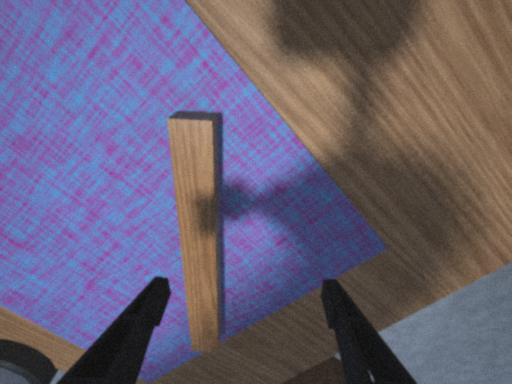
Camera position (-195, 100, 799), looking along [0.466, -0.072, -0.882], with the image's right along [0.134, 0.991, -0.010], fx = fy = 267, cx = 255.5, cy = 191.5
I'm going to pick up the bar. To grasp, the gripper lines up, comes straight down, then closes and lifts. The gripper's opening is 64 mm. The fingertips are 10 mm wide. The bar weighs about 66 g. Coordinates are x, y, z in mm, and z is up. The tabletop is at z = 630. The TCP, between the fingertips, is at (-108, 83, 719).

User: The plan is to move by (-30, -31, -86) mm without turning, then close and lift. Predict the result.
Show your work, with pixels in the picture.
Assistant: Open fingertips: (149, 155) and (246, 156)
Their height above the table: 3 mm
Way in: clear.
The fingers overlap it by 18 mm from their tips.
Width at the pads: 24 mm
Once gripped, the pads press on it head-on.
Weight: about 66 g
Center of mass: (202, 255), 79 mm horizontally from the middle of where it's gripped
The pads can hold that.
Answer: It's held firmly, and lifts cleanly.
